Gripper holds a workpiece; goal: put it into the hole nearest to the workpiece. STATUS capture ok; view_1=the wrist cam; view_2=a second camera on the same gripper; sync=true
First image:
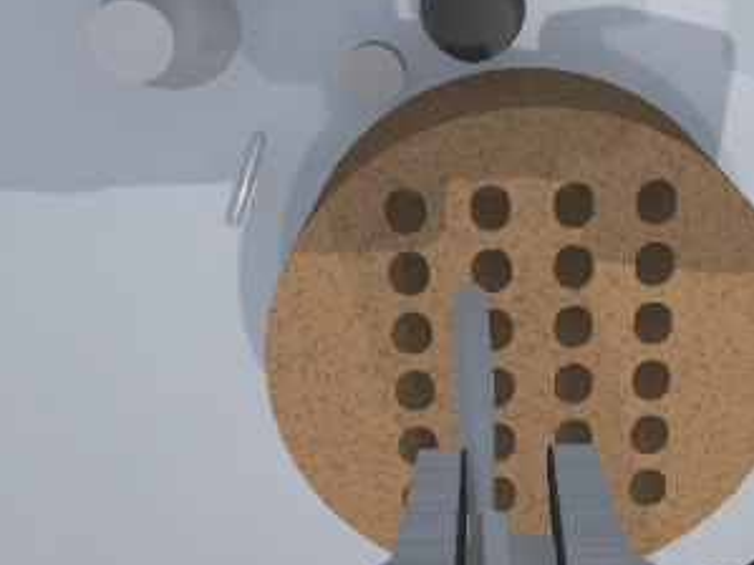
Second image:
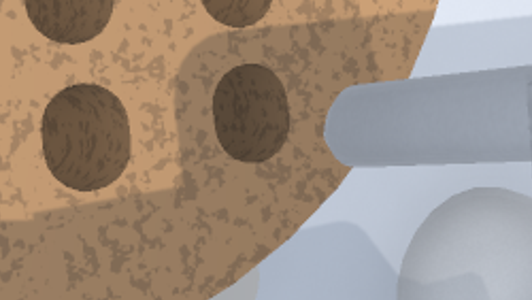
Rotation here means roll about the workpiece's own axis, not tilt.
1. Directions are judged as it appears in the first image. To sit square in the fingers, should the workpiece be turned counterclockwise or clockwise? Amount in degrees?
counterclockwise, 20.0°

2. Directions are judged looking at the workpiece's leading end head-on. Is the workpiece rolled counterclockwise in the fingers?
yes
